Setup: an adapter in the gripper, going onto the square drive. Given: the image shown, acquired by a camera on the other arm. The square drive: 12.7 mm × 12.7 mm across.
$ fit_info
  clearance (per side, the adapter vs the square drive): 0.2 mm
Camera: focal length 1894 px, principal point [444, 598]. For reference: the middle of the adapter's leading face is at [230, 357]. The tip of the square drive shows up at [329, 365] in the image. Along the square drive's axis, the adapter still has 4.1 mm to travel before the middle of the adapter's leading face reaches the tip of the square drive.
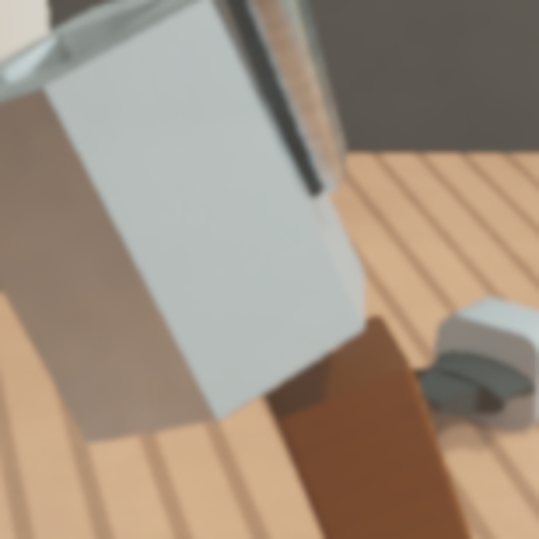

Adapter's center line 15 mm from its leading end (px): [150, 201]
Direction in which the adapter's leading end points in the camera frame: [0.39, 0.81, 0.45]
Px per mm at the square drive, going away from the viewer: 4.8
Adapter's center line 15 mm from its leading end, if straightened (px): [165, 201]
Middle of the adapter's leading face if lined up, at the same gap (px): [313, 325]
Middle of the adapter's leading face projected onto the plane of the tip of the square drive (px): [247, 397]
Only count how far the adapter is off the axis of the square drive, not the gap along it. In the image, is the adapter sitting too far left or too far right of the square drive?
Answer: Left
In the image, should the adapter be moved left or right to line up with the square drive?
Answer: Right
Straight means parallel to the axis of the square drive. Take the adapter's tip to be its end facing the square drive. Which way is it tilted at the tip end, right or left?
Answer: right
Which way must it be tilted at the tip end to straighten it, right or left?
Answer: left
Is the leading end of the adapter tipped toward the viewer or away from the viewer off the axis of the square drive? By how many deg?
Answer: 6° toward
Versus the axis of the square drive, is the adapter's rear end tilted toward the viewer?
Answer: No
